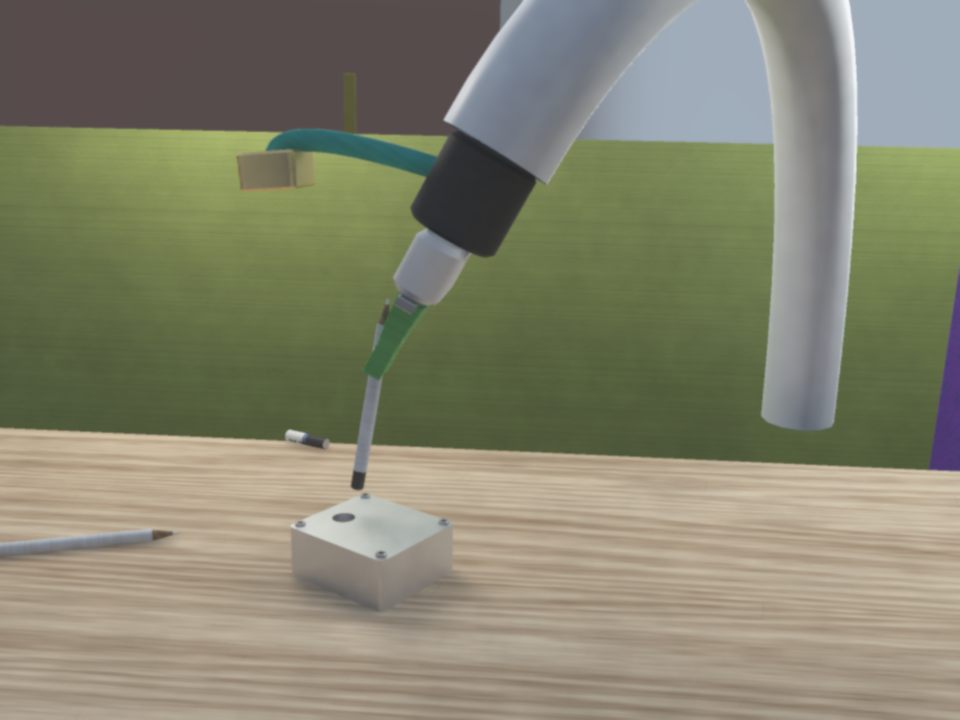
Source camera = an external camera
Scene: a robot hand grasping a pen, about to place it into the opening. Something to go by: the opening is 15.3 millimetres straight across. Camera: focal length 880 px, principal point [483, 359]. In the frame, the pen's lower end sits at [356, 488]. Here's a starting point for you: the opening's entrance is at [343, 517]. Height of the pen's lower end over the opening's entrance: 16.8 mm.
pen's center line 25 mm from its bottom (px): [362, 452]
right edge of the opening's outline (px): [355, 517]
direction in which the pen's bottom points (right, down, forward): [-0.18, 0.97, 0.13]
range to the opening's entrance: 59.1 cm
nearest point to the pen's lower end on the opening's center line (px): [343, 493]
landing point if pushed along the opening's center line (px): [357, 512]
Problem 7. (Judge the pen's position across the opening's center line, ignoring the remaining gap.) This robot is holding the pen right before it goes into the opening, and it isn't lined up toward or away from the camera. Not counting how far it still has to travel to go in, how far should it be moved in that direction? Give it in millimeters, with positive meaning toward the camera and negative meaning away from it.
+7.2 mm
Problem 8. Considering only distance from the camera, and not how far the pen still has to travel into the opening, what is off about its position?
It is too far from the camera
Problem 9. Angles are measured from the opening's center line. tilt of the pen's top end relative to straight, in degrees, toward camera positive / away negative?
-4.4°
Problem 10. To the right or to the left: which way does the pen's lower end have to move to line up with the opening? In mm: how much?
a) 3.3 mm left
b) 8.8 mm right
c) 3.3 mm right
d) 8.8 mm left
d
